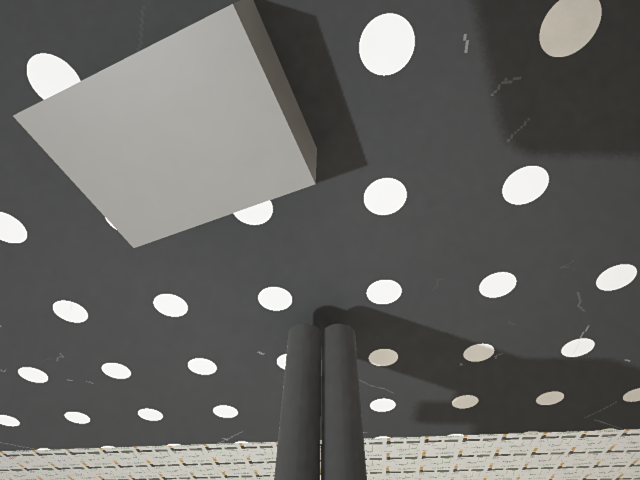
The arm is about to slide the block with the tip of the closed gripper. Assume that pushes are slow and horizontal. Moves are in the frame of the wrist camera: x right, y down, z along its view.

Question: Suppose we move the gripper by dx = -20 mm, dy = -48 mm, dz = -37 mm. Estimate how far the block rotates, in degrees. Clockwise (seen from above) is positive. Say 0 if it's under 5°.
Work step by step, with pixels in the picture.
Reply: The push goes from [321, 345] to [231, 171].
In the picture, it goes mostly up.
The center of mass is at [186, 134].
The push's line passes right of the center of mass.
Pushing up, right of the center of mass, turns it counterclockwise.
Answer: -9
